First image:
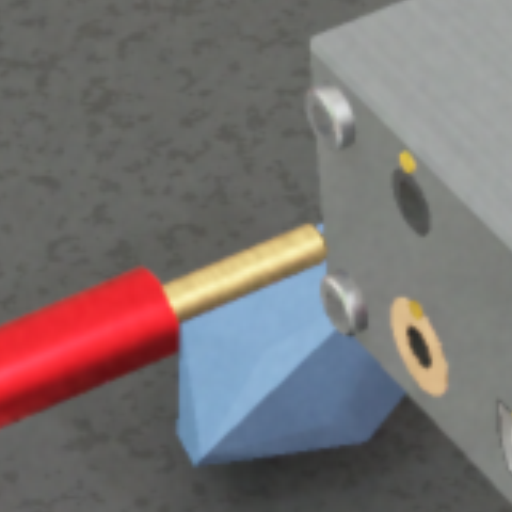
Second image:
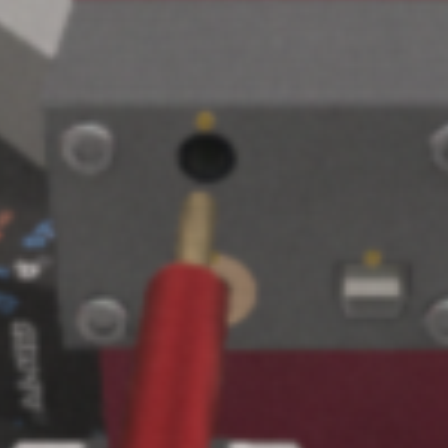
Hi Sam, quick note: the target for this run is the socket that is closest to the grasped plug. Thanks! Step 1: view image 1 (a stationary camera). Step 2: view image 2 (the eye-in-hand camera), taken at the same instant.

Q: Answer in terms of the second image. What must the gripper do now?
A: It's lined up and straight, so slide it straight in.
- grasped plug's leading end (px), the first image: (320, 241)
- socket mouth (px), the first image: (411, 201)
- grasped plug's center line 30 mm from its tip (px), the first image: (45, 358)
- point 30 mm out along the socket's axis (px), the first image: (141, 316)
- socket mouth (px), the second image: (206, 157)
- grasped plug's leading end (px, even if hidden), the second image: (200, 205)
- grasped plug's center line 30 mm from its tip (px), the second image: (177, 371)
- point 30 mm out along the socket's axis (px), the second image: (185, 308)
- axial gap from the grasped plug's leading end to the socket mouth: 10.4 mm
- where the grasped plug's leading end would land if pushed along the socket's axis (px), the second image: (206, 158)
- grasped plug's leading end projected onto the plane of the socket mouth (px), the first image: (411, 202)

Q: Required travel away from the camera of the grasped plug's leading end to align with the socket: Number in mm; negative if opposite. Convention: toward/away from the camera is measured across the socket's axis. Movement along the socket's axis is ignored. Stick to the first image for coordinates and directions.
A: 0.0
